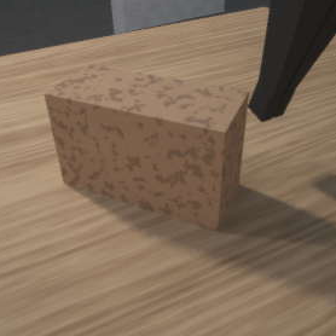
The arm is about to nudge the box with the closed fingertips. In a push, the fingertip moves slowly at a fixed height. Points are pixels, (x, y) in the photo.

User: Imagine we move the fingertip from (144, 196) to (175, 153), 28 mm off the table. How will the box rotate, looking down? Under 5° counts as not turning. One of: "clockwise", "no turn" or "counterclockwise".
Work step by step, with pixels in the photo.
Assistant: In the photo, it goes mostly up.
The center of mass is at (147, 141).
The push's line passes right of the center of mass.
Pushing up, right of the center of mass, turns it counterclockwise.
Answer: counterclockwise
